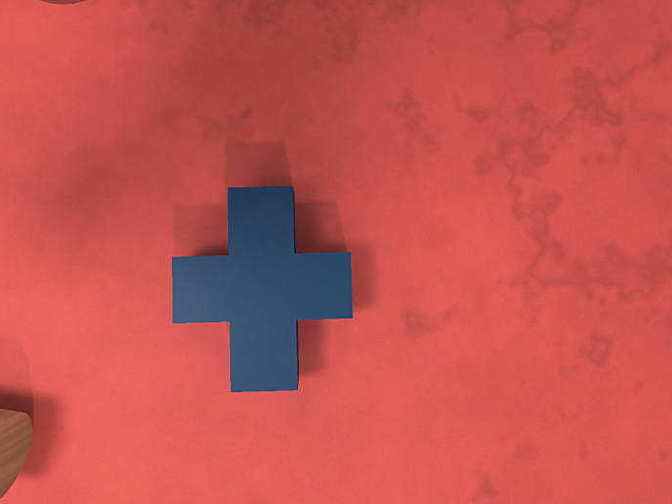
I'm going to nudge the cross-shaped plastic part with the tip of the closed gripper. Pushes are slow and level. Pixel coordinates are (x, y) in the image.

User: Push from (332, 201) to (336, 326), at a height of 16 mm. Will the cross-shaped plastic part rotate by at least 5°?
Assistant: Yes
